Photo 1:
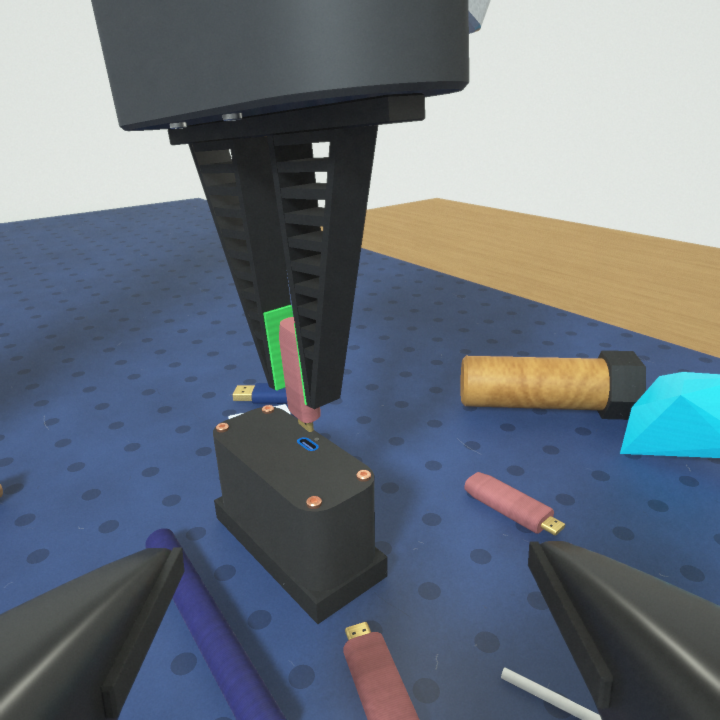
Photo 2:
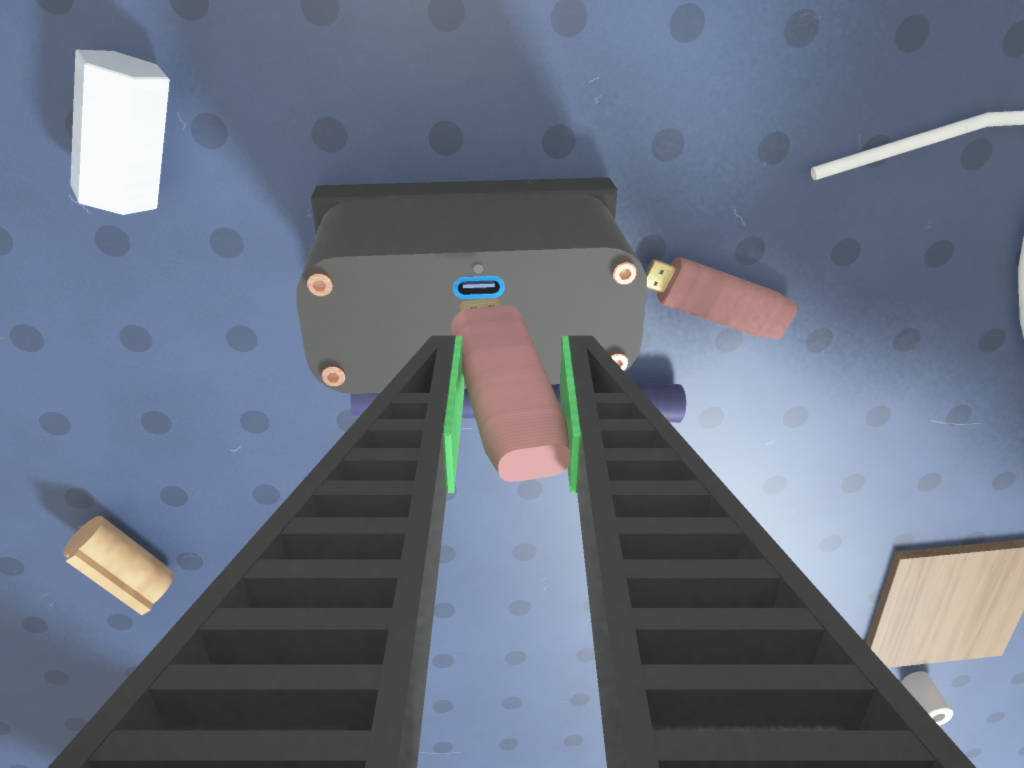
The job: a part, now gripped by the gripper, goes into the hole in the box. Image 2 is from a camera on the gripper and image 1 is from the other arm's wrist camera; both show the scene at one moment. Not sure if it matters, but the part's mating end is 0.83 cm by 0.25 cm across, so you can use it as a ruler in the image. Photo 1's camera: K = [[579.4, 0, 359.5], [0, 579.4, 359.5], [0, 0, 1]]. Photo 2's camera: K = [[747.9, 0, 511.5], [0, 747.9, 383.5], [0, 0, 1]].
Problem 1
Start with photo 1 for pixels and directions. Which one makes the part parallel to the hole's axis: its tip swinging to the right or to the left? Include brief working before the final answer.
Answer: Tip at (306, 426)
30 mm back along its center line: (298, 363)
If it were straight, that would be at (301, 355)
The difference has a component of 2.6 px to the left
At about 2.81 px/mm, that's 2.6 / 2.81 = 0.9 mm
Its rear end leans asin(0.9 / 30) = 2° that way, so its tip points to the right
Final answer: left
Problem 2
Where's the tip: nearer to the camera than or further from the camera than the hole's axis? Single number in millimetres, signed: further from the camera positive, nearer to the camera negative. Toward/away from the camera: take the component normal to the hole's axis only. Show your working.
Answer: Photo 1: tip at (306, 426), hole at (307, 444)
Photo 2: tip at (479, 304), hole at (478, 287)
Let g be the gap along the axis, d the offset away from photo 1's camera, and s the offset to the right in photo 1
s ≈ -0.2 mm
In photo 1 it looks 6.8 mm out along the axis: 0.84 g + 0.55 d = 6.8
In photo 2 it looks 3.3 mm out along the axis: 0.42 g - 0.57 d - 0.71 s = 3.3
Solving: g = 7.9 mm, d = 0.3 mm
Final answer: 0.3
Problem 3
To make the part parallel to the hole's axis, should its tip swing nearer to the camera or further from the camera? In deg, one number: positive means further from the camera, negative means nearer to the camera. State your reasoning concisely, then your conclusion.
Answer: If it were straight, the part would be seen about 58° from end-on
It's seen about 48° from end-on
Its rear end leans 58 - 48 = 10° nearer to the camera, so its tip points further from the camera
Final answer: -10
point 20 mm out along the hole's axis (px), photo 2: (484, 332)
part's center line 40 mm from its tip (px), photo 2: (526, 438)
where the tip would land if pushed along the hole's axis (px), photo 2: (477, 287)
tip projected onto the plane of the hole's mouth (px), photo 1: (307, 443)
